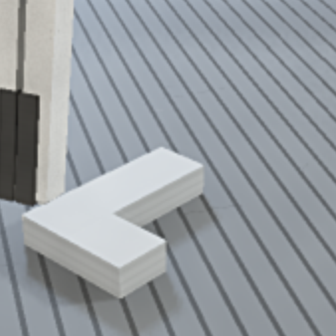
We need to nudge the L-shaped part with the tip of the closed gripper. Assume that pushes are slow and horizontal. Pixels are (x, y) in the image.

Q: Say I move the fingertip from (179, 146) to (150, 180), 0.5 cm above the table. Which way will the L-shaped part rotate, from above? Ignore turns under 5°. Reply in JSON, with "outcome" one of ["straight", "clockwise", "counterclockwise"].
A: {"outcome": "straight"}
